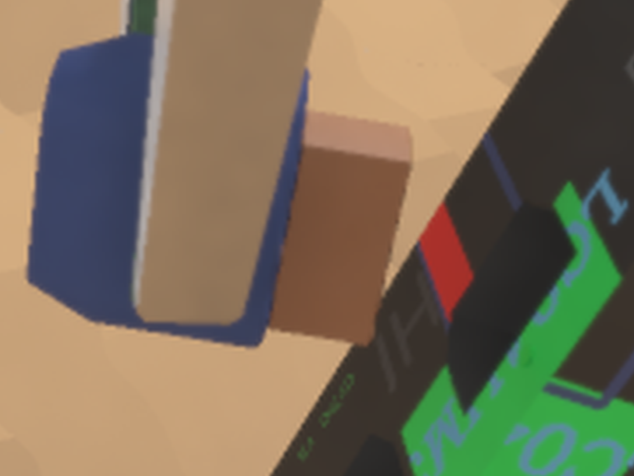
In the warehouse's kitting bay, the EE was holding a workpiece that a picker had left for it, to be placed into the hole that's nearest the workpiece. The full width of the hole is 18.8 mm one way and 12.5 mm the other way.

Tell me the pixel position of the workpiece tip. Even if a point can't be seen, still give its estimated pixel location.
(390, 225)

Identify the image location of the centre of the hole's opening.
(502, 296)

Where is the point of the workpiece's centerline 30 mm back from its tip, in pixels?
(51, 169)

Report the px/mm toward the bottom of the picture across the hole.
11.3

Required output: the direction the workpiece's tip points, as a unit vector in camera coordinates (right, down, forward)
[0.99, 0.16, 0.03]

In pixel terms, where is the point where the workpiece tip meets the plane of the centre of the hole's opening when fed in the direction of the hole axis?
(499, 265)

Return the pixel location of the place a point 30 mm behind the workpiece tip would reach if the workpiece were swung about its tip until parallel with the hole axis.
(73, 109)

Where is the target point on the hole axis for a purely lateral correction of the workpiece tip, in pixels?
(391, 256)

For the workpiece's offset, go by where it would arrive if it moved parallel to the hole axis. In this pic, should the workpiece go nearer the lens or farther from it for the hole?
Nearer

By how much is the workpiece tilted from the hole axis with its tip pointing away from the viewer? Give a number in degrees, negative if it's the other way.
-18

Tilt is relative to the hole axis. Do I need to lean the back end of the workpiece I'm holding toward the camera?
Yes.

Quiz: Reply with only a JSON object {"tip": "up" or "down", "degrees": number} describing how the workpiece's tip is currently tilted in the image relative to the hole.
{"tip": "up", "degrees": 11}

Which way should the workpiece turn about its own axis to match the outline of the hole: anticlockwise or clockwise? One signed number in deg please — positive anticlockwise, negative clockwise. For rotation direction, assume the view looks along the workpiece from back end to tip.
-2

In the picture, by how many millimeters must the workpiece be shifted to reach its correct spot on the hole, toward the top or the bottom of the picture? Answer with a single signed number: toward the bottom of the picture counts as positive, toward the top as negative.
+2 mm

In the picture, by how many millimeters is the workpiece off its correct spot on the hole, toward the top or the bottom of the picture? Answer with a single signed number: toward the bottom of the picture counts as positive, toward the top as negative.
-2 mm

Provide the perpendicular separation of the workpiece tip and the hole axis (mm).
4 mm
